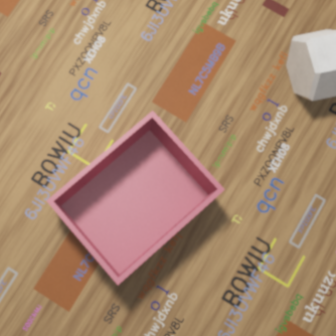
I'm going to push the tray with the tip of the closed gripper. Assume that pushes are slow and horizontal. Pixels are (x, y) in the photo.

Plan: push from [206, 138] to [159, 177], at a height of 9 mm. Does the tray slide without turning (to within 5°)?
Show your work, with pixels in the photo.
In the photo, it goes mostly left.
The center of mass is at [135, 198].
The push's line passes through the center of mass.
Pushing left, through the center of mass, slides it with almost no turn.
Answer: Yes
